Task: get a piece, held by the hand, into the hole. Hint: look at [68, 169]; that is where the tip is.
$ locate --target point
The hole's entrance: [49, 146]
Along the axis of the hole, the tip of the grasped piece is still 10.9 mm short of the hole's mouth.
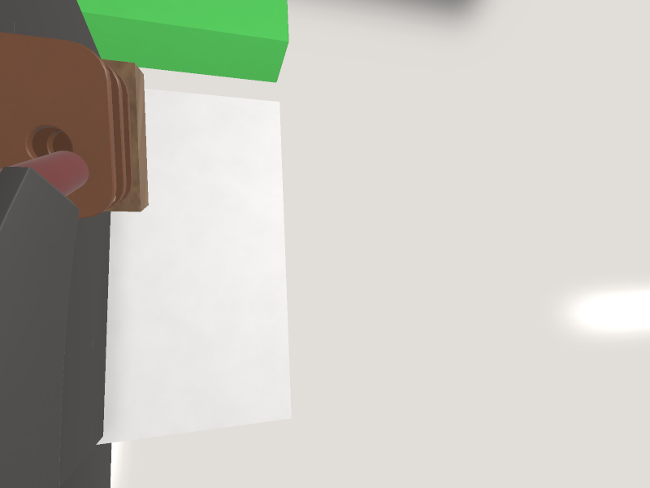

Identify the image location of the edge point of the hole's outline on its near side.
[71, 146]
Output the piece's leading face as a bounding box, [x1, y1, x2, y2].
[52, 155, 84, 183]
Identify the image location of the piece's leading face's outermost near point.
[83, 169]
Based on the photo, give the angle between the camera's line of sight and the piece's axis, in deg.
17.3°
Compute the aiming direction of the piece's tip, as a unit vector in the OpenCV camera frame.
[-0.29, -0.31, 0.90]
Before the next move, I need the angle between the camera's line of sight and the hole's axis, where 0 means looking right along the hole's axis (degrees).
17.9°
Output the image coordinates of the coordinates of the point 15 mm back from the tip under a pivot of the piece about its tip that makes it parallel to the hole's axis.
[49, 171]
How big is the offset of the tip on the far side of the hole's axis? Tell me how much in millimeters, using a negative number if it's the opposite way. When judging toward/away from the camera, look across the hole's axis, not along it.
-7.3
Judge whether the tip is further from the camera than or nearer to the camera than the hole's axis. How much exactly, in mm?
nearer, 7.3 mm
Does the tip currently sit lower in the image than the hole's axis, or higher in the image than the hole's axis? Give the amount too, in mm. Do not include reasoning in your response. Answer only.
lower, 6.8 mm
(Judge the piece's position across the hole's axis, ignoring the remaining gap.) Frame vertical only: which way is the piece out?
Toward the bottom
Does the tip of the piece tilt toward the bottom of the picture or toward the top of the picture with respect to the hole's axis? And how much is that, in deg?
up, 5.9°
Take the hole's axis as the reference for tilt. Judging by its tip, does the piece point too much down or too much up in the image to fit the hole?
up
